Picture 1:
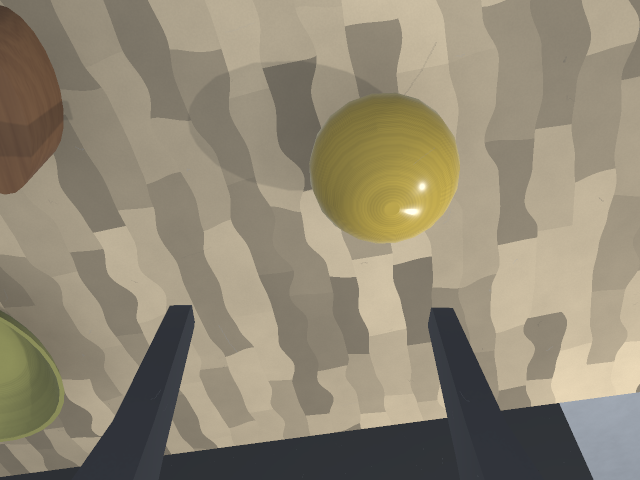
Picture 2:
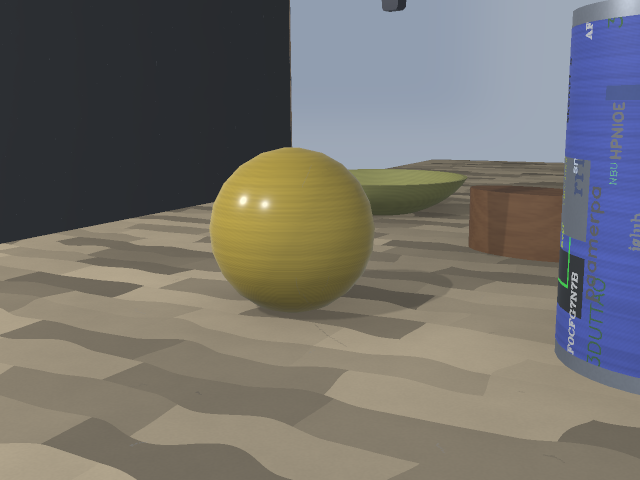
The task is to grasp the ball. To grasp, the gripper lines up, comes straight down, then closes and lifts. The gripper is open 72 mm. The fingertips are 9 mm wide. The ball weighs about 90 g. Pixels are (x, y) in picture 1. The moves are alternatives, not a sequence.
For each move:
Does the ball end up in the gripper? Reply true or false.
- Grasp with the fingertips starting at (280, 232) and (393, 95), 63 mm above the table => false
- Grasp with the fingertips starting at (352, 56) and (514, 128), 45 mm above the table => false
